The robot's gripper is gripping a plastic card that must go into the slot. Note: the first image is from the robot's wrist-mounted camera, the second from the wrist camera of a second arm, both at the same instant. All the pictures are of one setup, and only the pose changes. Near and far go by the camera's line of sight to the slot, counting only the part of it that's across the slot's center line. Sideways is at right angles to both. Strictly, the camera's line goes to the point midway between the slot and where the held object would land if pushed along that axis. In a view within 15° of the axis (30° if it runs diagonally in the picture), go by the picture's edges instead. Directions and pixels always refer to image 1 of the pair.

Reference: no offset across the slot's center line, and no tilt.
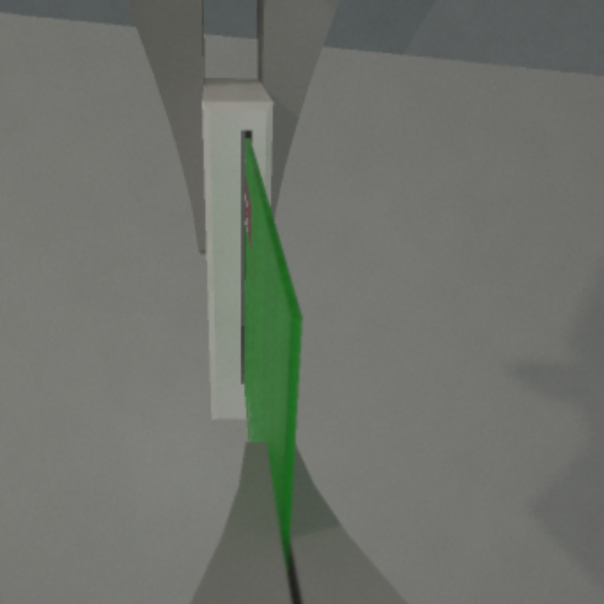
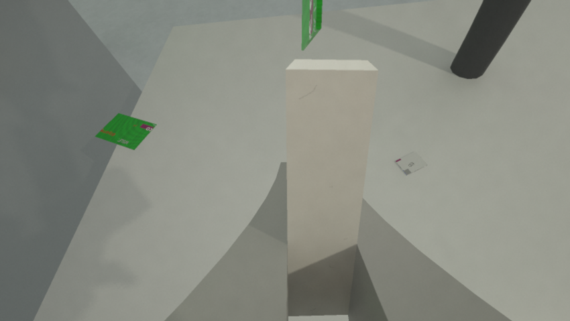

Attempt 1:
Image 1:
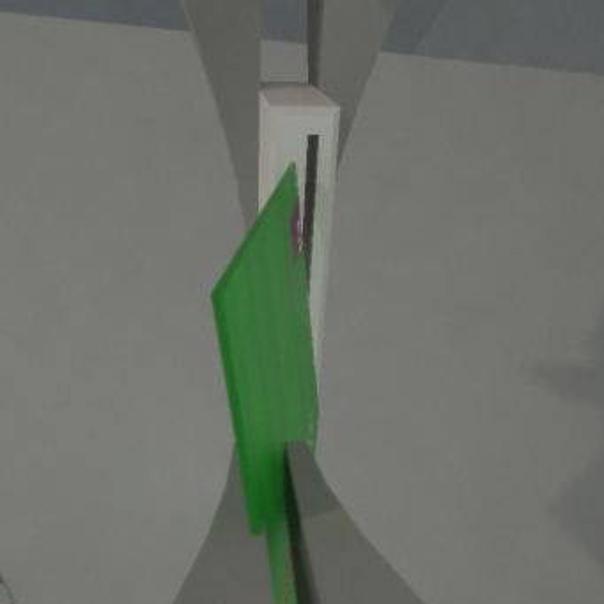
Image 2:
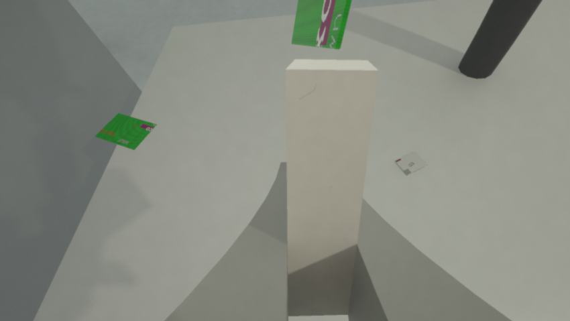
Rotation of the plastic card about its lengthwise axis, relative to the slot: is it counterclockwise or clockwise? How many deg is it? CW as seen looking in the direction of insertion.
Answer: 8 deg counterclockwise

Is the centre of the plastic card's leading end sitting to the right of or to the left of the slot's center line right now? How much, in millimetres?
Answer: 1.3 mm left

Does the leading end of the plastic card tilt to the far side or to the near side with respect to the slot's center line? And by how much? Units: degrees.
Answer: 7 deg to the far side

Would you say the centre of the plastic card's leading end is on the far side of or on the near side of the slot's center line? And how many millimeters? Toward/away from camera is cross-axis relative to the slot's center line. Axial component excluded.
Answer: 3.2 mm to the far side

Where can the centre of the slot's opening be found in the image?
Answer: (305, 275)

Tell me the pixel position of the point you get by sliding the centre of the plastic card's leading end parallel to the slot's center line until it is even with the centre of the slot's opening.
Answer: (304, 290)

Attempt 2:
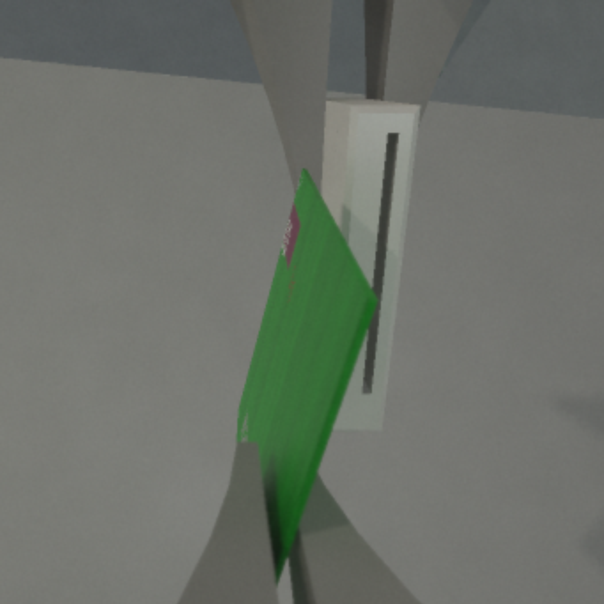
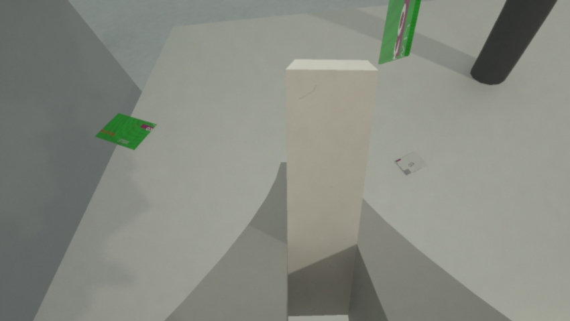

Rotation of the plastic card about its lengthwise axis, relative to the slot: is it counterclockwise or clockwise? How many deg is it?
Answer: 14 deg clockwise

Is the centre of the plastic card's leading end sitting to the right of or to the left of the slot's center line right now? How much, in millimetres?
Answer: 22.7 mm left

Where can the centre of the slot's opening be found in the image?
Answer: (378, 276)

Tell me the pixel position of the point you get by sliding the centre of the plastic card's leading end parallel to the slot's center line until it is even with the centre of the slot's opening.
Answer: (269, 299)
